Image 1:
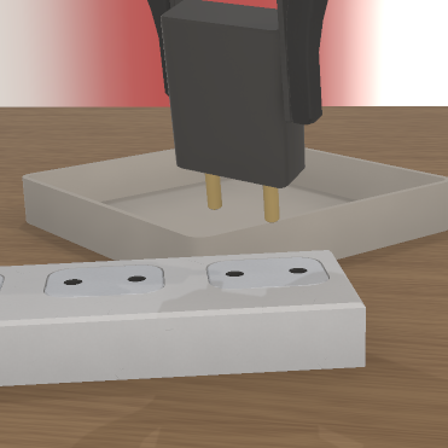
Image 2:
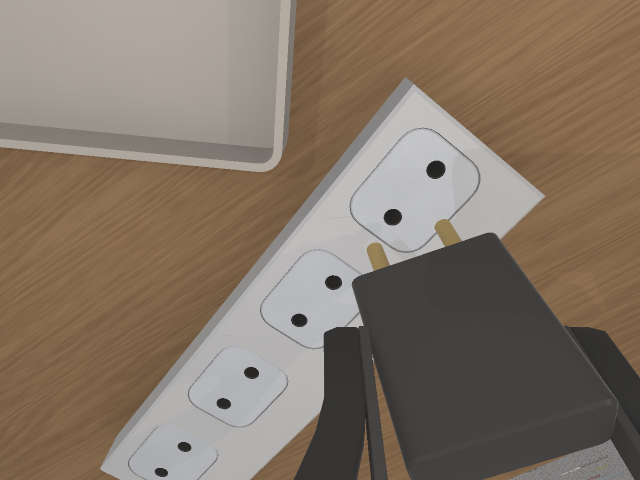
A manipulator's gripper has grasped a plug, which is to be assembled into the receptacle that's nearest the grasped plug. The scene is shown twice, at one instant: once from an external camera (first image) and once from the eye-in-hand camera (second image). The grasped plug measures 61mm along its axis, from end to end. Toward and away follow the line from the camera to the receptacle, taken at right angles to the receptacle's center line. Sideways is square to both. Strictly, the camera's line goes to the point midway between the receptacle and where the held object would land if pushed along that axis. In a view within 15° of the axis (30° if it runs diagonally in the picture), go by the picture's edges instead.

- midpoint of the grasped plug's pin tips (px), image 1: [243, 213]
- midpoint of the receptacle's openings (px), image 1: [266, 272]
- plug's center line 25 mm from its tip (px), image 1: [237, 136]
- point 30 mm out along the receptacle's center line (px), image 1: [265, 173]
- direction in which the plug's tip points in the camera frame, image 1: [0.09, 0.82, 0.57]
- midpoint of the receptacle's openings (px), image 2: [413, 194]
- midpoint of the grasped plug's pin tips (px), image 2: [407, 236]
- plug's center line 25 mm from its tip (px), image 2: [440, 302]
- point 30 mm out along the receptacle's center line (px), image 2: [432, 236]
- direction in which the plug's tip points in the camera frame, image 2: [-0.15, -0.61, 0.78]
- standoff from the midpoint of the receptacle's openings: 19 mm
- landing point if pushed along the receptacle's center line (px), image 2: [399, 210]
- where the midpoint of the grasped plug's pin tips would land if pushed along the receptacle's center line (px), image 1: [244, 273]
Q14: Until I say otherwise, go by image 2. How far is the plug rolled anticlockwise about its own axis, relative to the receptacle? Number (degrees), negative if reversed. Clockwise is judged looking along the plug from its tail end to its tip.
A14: -34
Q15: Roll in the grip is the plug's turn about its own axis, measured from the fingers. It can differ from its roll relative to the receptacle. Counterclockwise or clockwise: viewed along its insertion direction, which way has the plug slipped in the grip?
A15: It has slipped counterclockwise in the grip.
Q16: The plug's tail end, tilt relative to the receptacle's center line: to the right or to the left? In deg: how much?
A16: 4° right
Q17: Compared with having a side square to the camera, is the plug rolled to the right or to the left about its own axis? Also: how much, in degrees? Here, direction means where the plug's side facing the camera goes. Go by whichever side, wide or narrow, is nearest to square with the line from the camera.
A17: 9° right
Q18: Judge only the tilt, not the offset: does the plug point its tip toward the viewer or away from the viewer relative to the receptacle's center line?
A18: toward
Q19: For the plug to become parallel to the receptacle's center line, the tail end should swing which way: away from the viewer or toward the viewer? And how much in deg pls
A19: 16° toward
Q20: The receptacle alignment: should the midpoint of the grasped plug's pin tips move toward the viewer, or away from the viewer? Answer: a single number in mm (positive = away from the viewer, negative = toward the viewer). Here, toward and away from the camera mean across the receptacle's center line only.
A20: -3
